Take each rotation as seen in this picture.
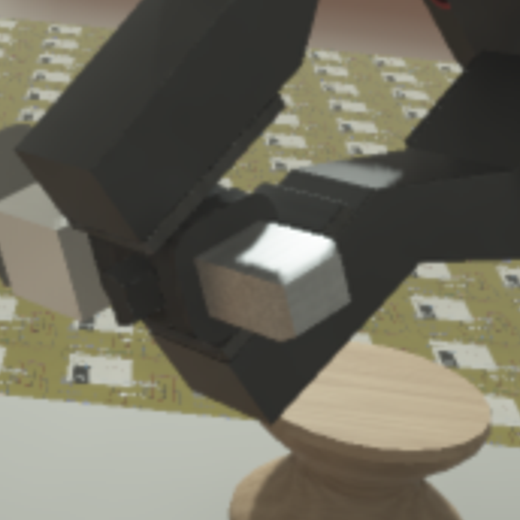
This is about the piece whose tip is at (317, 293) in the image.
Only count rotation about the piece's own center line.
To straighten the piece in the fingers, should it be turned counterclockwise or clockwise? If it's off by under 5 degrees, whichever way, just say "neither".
counterclockwise
